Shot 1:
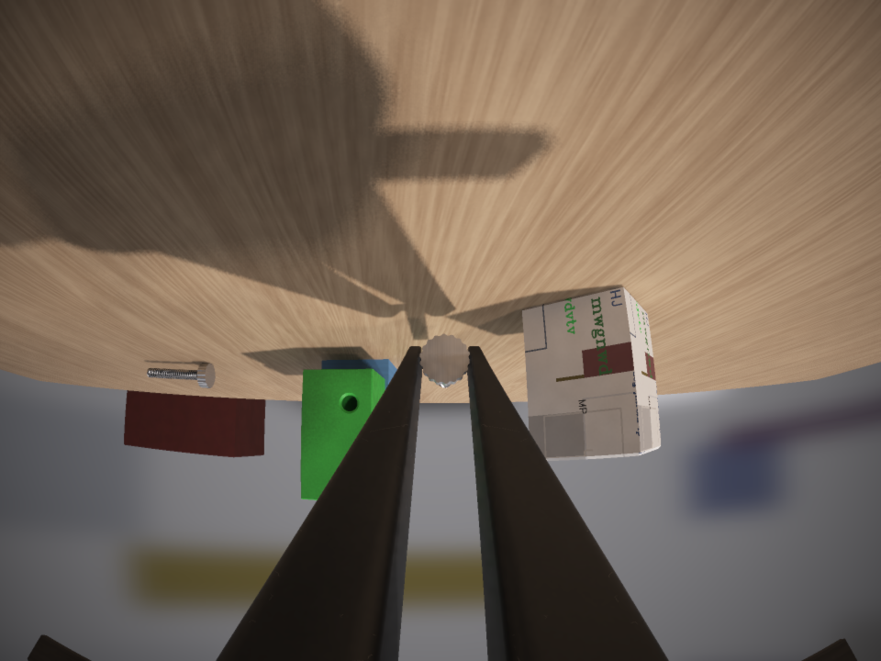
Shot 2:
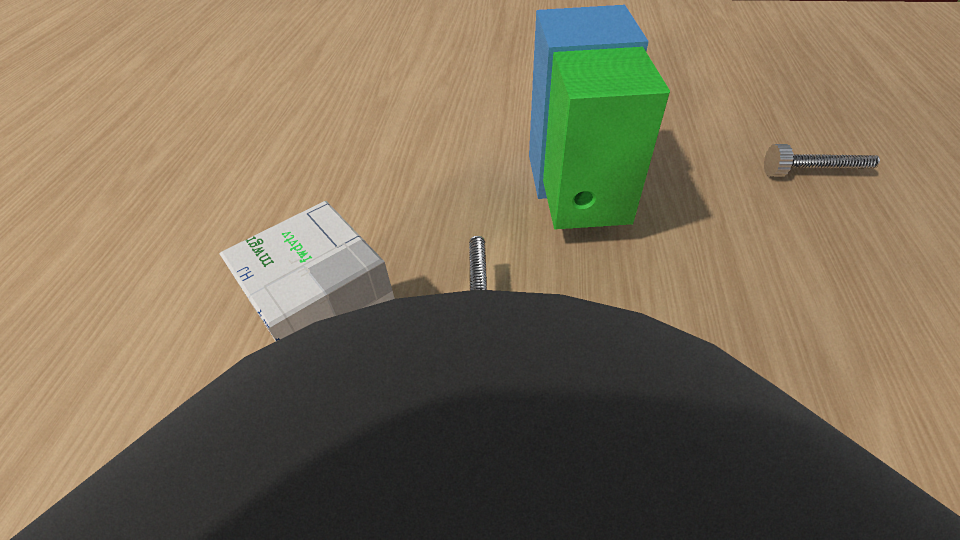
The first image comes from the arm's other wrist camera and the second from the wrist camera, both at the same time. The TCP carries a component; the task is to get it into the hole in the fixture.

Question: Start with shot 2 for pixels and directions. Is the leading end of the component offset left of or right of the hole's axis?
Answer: left

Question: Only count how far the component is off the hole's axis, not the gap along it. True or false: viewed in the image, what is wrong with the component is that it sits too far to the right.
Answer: False

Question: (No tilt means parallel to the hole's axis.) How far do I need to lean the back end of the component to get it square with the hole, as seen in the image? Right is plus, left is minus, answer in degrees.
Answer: 2.0°

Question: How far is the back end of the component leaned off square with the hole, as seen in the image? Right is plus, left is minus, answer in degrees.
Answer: -2.0°
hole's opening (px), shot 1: (349, 403)
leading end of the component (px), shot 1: (444, 380)
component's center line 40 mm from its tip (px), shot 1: (444, 361)
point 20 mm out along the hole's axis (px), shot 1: (335, 397)
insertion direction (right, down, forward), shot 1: [0.06, 0.27, 0.96]
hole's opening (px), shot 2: (584, 200)
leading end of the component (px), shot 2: (477, 240)
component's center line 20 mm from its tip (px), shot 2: (478, 283)
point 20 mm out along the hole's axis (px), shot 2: (595, 238)
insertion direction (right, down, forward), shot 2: [-0.06, -0.75, 0.66]
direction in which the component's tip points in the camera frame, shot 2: [-0.02, -0.75, 0.66]
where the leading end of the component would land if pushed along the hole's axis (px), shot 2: (475, 221)
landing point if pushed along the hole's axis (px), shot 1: (445, 384)
